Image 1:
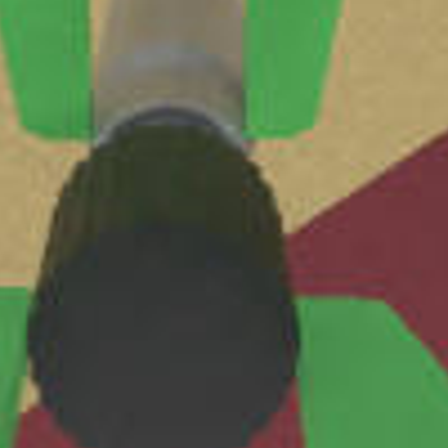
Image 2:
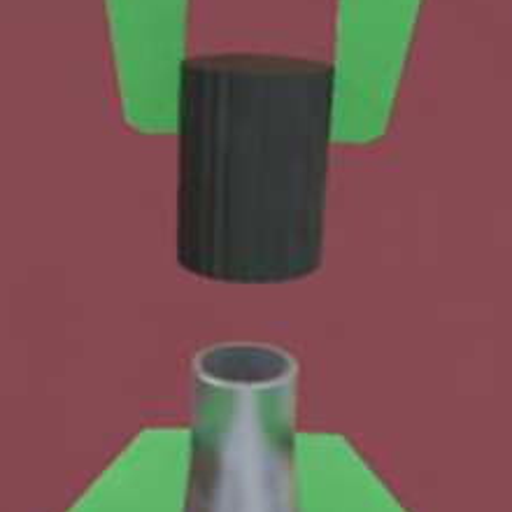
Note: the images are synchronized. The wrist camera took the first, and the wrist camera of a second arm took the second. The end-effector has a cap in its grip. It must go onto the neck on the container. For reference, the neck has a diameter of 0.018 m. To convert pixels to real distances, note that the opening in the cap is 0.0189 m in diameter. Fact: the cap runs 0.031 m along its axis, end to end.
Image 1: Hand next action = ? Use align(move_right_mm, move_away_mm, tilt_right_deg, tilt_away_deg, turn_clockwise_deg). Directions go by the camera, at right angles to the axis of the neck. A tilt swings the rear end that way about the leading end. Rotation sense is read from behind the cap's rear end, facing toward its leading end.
align(0.0, 0.0, 0, 0, 0)
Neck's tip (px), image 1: (168, 183)
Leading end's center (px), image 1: (166, 235)
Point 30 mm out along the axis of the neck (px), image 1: (165, 273)
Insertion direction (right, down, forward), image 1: [-0.06, -0.39, 0.92]
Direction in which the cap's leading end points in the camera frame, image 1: [-0.06, -0.39, 0.92]
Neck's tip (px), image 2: (244, 362)
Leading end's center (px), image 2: (248, 258)
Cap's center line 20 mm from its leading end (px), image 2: (254, 136)
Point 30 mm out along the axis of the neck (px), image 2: (251, 188)
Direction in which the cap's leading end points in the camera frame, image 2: [-0.07, 0.86, 0.51]
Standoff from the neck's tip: 18 mm
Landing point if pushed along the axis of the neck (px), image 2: (244, 362)
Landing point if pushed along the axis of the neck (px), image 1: (168, 183)
